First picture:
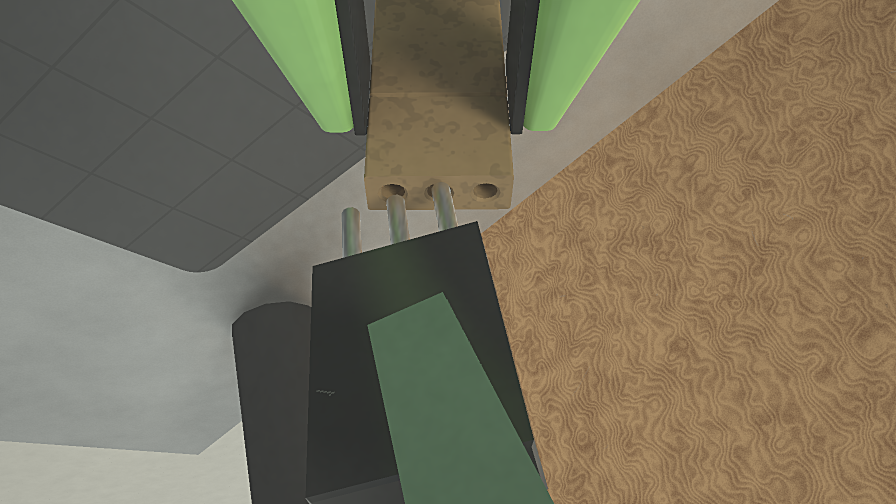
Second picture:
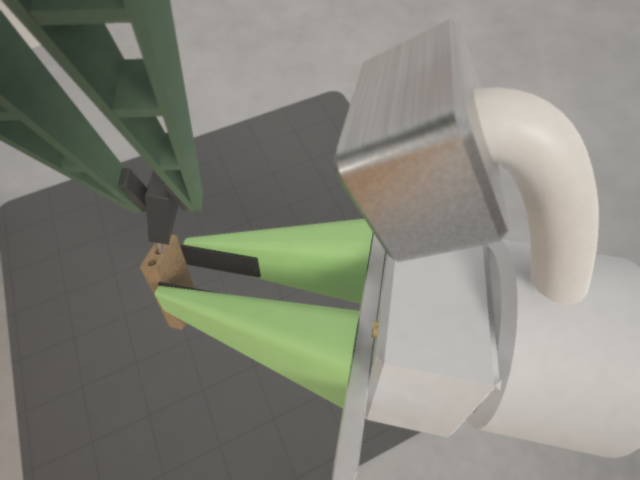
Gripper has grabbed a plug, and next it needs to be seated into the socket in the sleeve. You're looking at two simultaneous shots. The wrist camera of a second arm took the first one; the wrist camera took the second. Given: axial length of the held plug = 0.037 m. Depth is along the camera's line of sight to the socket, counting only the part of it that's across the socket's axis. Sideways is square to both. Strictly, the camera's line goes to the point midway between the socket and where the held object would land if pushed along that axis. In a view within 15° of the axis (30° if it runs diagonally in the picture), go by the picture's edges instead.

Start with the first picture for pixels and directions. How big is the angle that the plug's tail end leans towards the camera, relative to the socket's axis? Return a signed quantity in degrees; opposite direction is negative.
18

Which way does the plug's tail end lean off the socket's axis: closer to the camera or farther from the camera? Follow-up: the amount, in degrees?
18 deg closer

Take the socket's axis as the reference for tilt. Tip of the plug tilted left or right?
Left

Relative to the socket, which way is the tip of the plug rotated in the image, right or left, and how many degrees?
Left, 6 degrees

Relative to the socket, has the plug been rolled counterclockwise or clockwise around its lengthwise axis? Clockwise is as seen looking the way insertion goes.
Counterclockwise

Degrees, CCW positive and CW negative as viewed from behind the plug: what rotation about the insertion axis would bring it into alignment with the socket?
-13°

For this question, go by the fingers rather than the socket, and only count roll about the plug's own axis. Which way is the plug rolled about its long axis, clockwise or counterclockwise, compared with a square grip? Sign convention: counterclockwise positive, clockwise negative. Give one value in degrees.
-1
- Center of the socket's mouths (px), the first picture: x=439, y=193
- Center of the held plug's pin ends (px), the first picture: x=395, y=202
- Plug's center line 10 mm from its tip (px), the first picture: x=402, y=259
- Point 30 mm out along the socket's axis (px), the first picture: x=441, y=461
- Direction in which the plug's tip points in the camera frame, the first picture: [-0.12, -0.61, 0.78]
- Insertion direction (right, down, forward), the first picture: [-0.01, -0.83, 0.56]
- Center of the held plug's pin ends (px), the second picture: x=164, y=238
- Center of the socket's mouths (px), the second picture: x=158, y=250
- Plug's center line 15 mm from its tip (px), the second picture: x=164, y=215
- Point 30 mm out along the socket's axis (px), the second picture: x=131, y=185
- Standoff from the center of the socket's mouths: 1 mm
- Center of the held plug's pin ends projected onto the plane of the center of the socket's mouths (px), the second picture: x=165, y=240
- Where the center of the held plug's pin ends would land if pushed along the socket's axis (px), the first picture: x=395, y=192

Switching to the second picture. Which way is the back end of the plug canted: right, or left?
It's canted right.

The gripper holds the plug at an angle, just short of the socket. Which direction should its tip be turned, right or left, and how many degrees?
Right, 9 degrees

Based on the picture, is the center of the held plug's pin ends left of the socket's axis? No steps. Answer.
No

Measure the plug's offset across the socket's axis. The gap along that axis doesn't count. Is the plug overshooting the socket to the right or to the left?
right
